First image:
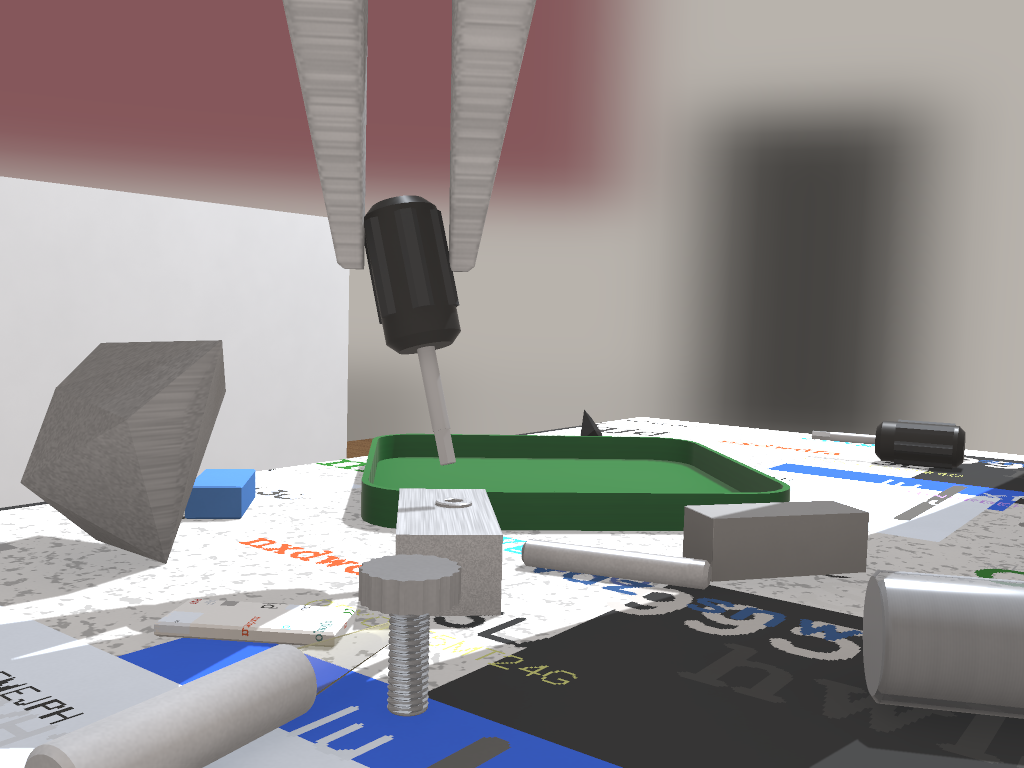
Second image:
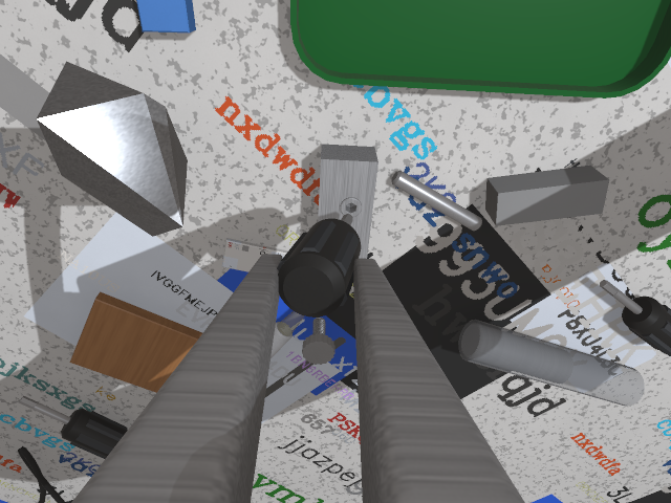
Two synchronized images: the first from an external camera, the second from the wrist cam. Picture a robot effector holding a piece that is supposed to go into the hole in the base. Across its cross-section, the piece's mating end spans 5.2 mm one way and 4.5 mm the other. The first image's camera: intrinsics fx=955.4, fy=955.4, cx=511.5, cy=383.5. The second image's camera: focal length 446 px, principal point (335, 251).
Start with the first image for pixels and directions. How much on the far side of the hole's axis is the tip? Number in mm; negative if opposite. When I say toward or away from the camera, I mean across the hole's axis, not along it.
-0.1

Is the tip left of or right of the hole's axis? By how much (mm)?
Left, 1.8 mm

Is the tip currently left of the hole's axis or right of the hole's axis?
Left

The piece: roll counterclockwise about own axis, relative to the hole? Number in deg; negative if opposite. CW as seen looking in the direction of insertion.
0

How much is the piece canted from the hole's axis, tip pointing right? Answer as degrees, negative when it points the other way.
12

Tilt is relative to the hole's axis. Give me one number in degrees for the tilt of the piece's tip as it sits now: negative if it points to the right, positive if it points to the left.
-12°

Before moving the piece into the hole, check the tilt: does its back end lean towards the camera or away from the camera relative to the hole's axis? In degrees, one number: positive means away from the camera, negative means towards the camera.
10
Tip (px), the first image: (448, 464)
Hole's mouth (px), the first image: (453, 500)
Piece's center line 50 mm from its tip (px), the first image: (415, 295)
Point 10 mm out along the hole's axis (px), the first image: (454, 465)
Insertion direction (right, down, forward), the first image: [-0.03, 1.00, 0.08]
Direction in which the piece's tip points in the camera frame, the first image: [0.20, 0.98, -0.09]
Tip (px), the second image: (348, 218)
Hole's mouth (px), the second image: (351, 208)
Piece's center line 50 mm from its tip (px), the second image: (326, 257)
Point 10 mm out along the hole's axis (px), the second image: (351, 218)
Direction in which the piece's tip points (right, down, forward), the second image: [0.18, -0.35, 0.92]
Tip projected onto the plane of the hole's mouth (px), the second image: (347, 208)
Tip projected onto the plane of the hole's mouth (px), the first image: (447, 500)

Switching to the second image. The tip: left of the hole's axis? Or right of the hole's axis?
Left

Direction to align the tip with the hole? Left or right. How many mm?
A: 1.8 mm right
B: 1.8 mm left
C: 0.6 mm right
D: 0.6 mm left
A

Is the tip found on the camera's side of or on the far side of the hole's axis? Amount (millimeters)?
Camera's side, 0.3 mm
